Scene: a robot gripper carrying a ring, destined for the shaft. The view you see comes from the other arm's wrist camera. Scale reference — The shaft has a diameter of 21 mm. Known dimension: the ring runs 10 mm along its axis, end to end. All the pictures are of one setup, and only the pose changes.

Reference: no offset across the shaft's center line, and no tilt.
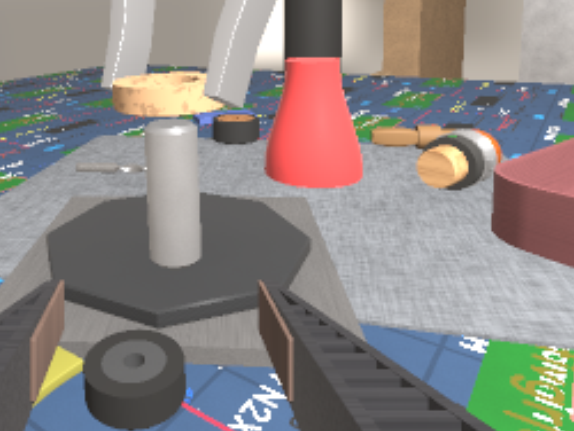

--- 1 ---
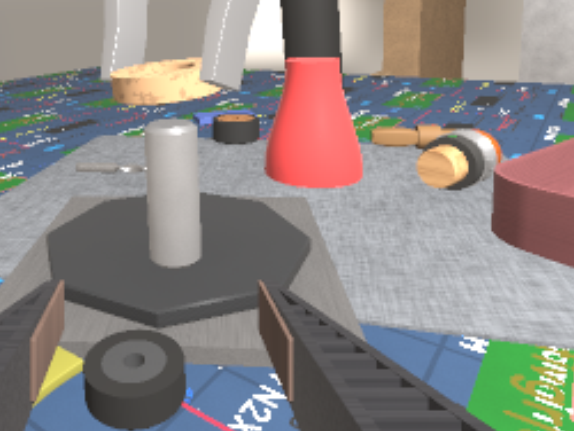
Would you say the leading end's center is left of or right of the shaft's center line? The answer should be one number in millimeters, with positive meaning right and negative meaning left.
-0.3

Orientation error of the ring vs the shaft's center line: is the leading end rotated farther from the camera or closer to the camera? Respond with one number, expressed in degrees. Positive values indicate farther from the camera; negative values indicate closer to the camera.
1

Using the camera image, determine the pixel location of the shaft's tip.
(170, 123)

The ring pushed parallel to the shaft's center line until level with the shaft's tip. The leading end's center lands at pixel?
(169, 120)

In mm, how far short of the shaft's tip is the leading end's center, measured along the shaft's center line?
11.5 mm

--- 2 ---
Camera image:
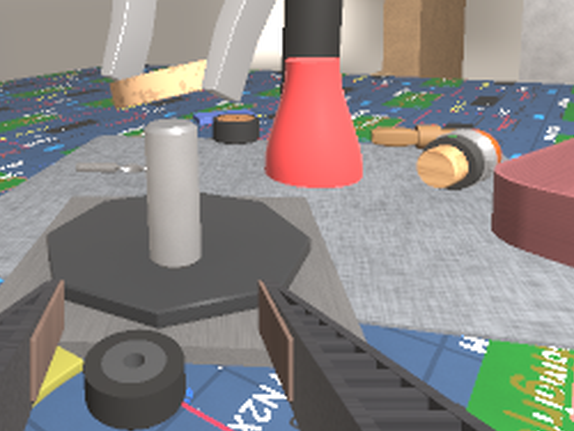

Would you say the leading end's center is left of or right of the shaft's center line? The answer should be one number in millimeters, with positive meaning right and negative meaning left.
0.4

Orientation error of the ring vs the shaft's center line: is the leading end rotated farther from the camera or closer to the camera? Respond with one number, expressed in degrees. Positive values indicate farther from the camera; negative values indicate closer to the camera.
-8

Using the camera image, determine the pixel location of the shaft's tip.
(170, 123)

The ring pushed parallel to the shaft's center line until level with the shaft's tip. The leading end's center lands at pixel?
(171, 123)

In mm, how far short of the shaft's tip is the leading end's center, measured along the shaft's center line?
11.0 mm

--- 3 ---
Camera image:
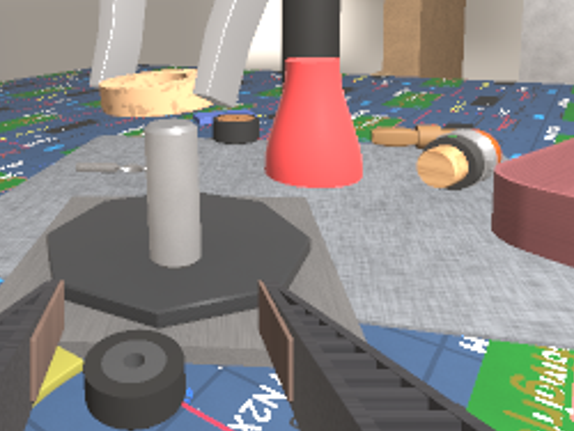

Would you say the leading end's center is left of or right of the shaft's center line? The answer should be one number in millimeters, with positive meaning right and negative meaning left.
-3.7

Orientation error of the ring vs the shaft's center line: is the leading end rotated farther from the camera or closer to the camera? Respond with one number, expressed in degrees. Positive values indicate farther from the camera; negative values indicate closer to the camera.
0

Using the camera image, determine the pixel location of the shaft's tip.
(170, 123)

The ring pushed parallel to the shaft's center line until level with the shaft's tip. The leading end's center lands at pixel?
(160, 127)

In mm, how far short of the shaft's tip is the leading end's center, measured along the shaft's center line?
9.0 mm

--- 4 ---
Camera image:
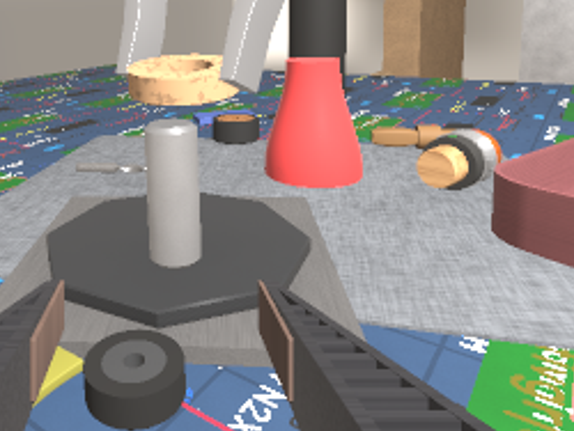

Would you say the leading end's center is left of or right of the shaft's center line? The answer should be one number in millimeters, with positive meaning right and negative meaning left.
5.9

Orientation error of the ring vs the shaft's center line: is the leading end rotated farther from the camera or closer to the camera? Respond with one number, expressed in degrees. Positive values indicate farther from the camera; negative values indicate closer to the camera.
6

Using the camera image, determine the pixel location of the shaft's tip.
(170, 123)

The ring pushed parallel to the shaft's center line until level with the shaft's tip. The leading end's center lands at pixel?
(185, 120)

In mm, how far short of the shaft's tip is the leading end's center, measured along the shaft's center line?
12.3 mm

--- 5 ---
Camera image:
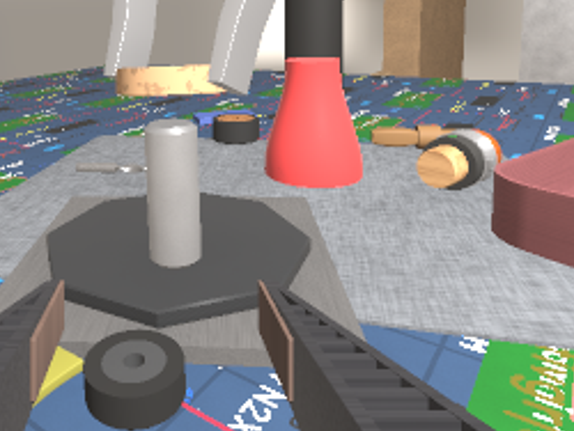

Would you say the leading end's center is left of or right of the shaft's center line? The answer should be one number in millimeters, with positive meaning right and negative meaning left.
1.6

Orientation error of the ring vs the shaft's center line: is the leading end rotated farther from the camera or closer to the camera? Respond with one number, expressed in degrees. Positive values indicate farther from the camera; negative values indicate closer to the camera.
-7

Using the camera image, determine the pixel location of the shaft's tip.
(170, 123)

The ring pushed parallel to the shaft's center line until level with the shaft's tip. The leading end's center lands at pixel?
(174, 123)

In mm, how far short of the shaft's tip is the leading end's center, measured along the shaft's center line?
12.2 mm

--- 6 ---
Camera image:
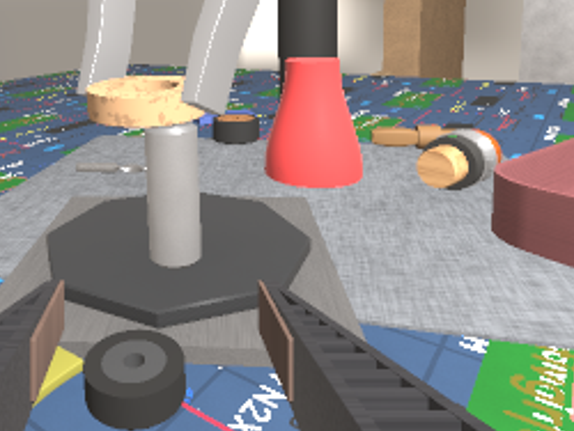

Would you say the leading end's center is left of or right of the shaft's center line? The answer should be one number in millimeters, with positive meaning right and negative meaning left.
-8.5

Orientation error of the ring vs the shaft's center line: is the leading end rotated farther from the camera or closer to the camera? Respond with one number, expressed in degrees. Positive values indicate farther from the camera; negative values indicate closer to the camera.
2

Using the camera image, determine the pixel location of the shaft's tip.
(170, 123)

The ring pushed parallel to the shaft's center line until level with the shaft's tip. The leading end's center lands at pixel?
(148, 130)

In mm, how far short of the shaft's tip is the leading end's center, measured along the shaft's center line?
7.0 mm

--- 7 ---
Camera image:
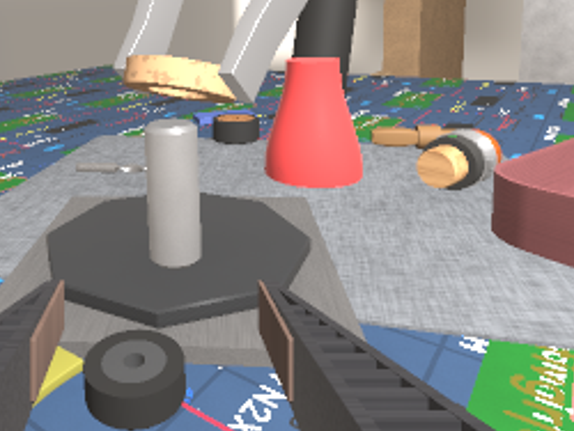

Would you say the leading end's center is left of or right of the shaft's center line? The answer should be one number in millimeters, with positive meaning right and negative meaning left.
3.7

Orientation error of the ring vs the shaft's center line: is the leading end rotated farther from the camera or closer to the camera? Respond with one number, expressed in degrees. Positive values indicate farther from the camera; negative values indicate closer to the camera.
-15

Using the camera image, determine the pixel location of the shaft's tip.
(170, 123)

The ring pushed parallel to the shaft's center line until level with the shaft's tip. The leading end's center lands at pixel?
(179, 124)

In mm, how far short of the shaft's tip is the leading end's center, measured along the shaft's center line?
12.3 mm
